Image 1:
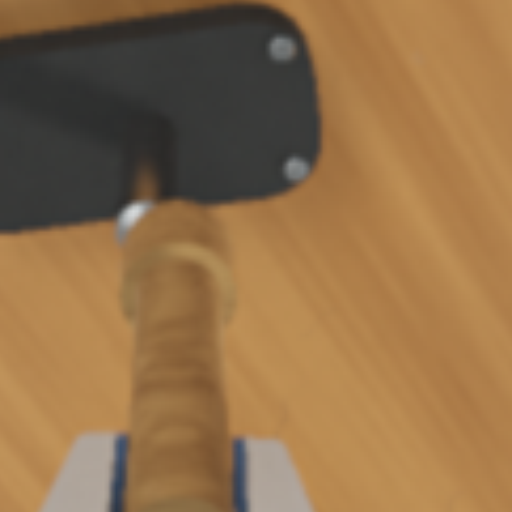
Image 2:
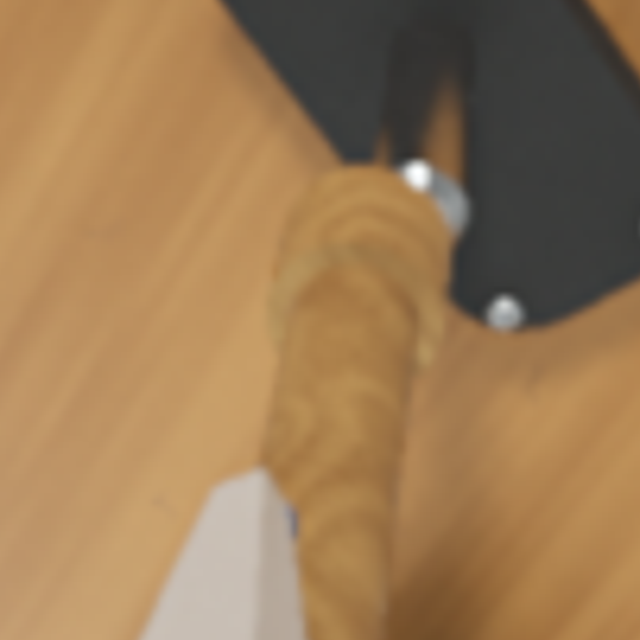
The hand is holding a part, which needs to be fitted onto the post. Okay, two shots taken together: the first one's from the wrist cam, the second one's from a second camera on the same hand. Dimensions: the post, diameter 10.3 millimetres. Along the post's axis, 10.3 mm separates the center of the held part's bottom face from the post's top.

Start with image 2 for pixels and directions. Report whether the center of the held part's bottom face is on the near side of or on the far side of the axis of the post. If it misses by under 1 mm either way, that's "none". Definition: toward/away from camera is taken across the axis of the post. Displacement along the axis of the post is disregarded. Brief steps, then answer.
Image 2: leading end at (366, 241), post at (416, 219)
Image 1: leading end at (178, 252), post at (147, 237)
Let g be the gap along the axis, d the offset away from image 2's camera, and s the offset to the right in image 2
s ≈ -4.8 mm
In image 2 it looks 2.6 mm out along the axis: 0.49 g + 0.87 d + 0.02 s = 2.6
In image 1 it looks 2.1 mm out along the axis: 0.45 g - 0.45 d + 0.77 s = 2.1
Solving: g = 10.2 mm, d = -2.7 mm
So: near side

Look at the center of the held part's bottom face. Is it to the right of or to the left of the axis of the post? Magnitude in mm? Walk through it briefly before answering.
Leading end at (366, 241), post at (416, 219)
Gap along the axis ≈ 10.3 mm
Pushed straight on, it lands at (373, 191)
Its miss has a component of 46.2 px left
Scale that way ≈ 9.6 px/mm
Offset = 46.2 / 9.6 = 4.8 mm
So: 4.8 mm left

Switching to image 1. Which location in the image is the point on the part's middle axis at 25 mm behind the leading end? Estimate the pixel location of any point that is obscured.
(178, 331)

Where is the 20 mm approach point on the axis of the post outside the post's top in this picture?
(146, 298)

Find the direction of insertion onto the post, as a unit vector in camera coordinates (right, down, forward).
[-0.01, -0.49, 0.87]

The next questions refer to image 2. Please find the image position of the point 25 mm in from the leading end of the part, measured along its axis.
(344, 381)

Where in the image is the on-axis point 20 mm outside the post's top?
(406, 320)

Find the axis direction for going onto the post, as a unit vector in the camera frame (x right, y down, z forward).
[0.08, -0.55, 0.83]

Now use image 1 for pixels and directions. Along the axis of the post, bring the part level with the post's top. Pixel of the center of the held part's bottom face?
(177, 222)

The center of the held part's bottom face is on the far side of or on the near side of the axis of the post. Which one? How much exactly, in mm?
2.7 mm to the near side

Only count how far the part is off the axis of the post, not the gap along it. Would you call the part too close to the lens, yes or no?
Yes

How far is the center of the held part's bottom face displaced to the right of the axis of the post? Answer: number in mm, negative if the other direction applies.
+4.7

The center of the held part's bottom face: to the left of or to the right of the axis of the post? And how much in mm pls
4.7 mm right
